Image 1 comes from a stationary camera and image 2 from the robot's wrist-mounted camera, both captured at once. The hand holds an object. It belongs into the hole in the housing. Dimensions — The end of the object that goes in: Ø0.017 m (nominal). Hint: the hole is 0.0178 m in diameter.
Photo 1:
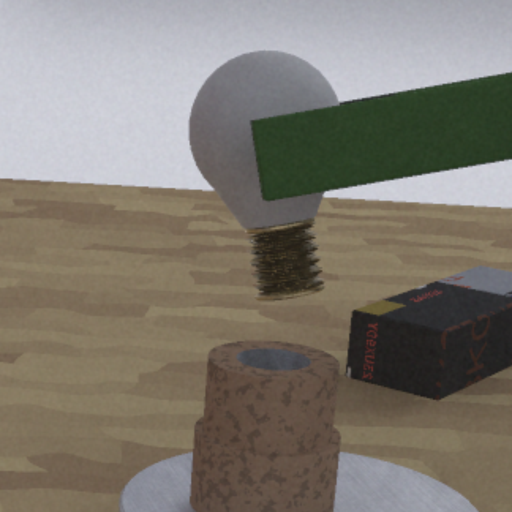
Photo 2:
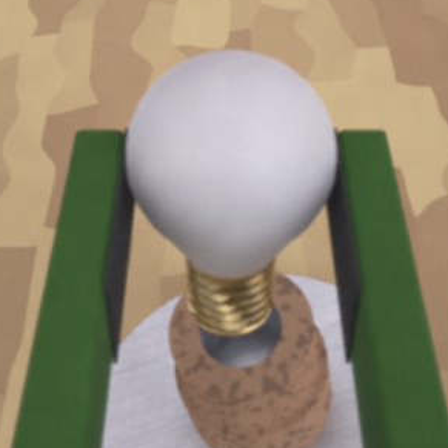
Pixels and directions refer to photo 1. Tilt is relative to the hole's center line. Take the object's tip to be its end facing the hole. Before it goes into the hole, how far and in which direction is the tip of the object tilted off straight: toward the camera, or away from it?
7° toward the camera
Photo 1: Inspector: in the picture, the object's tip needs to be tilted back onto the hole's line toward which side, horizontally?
Left
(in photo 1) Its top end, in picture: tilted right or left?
left
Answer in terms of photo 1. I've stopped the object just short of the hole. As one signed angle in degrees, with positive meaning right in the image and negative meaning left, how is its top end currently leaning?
-13°
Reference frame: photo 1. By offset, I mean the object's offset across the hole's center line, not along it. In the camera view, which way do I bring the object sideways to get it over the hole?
To the left
